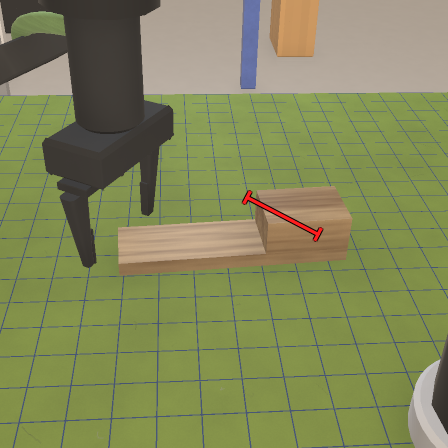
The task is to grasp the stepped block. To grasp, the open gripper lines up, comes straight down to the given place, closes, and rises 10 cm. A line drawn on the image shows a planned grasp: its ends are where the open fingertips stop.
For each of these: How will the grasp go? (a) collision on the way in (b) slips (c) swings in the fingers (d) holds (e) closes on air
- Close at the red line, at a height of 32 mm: b
